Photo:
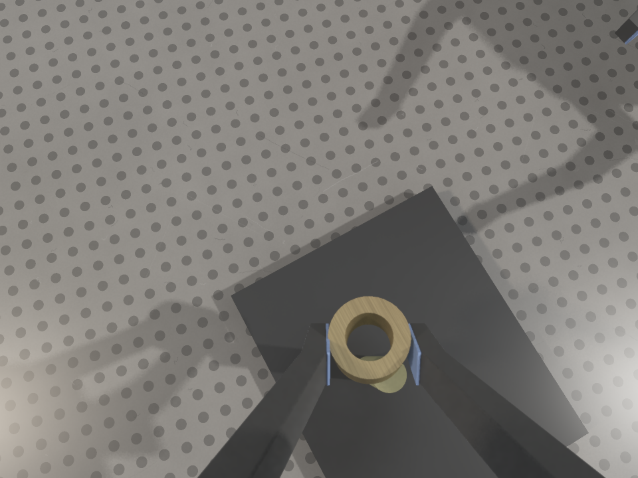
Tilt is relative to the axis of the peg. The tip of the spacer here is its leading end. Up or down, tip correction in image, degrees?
Up 7°
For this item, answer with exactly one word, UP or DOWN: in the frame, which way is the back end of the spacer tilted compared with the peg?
UP
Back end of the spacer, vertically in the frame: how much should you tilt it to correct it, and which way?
7°, down
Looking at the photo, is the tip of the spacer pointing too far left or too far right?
It's pointing too far right.
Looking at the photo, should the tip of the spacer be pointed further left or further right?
It should be pointed further left.
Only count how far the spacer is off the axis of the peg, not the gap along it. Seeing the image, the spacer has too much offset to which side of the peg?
The left
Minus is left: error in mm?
-6 mm
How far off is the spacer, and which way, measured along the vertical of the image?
8 mm toward the top
